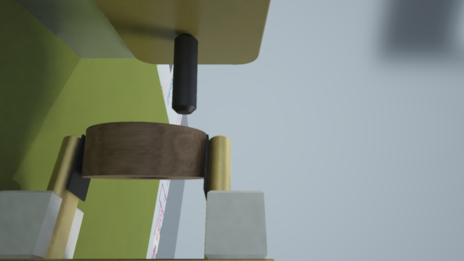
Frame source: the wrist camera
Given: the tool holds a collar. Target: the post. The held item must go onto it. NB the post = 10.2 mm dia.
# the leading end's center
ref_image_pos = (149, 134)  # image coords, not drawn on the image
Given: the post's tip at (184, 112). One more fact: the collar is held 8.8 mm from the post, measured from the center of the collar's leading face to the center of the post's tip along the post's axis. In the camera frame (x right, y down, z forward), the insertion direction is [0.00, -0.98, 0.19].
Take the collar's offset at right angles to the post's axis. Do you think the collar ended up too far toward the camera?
No
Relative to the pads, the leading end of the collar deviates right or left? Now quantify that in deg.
0.0°
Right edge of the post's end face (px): (191, 113)
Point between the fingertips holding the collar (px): (149, 142)
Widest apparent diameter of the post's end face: 15 px
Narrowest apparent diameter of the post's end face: 4 px
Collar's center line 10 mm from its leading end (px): (148, 158)
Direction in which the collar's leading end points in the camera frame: [0.00, -0.98, 0.19]
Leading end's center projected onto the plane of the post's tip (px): (150, 113)
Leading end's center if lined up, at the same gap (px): (183, 133)
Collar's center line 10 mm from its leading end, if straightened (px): (148, 158)
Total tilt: 0.0°
